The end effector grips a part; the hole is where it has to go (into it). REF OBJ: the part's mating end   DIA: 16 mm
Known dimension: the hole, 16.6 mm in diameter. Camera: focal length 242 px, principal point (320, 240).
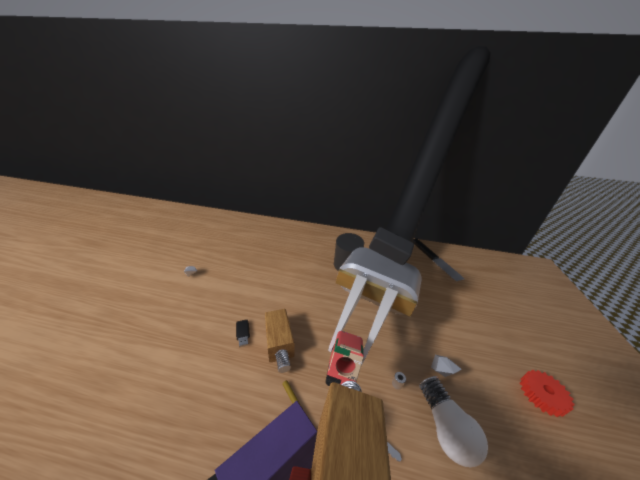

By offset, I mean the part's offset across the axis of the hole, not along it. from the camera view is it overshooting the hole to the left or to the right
to the right

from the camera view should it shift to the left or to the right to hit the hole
to the left

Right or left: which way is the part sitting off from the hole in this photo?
right
